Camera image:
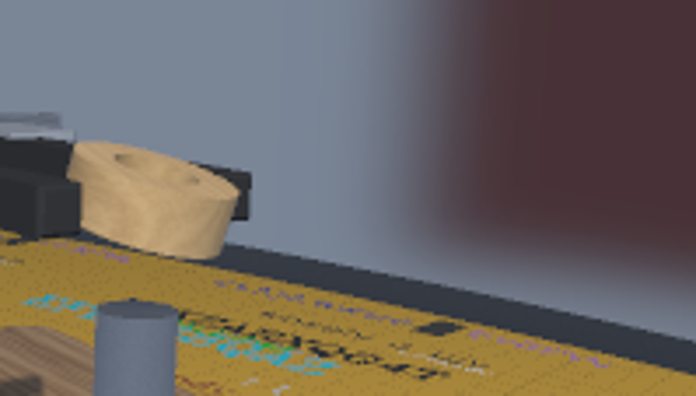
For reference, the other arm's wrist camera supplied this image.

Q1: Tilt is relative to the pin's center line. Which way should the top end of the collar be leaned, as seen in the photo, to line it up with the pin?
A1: Left

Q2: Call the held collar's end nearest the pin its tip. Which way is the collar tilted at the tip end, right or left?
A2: Left

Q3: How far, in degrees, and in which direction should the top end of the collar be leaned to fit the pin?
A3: 13° to the left

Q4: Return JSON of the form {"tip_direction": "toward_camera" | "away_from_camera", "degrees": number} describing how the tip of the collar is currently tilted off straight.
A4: {"tip_direction": "away_from_camera", "degrees": 5}

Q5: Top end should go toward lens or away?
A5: away

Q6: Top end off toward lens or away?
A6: toward
